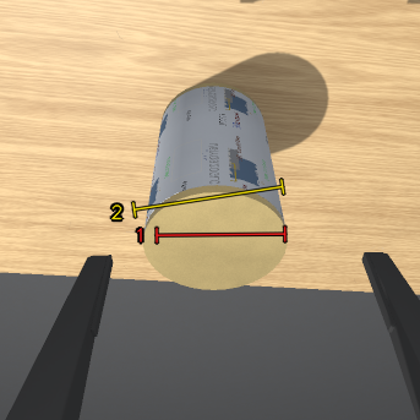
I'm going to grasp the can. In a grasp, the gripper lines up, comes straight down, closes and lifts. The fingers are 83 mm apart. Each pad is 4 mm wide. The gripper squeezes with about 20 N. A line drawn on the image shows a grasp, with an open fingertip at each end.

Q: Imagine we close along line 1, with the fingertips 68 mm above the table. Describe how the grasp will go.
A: It slips out as the fingers close.
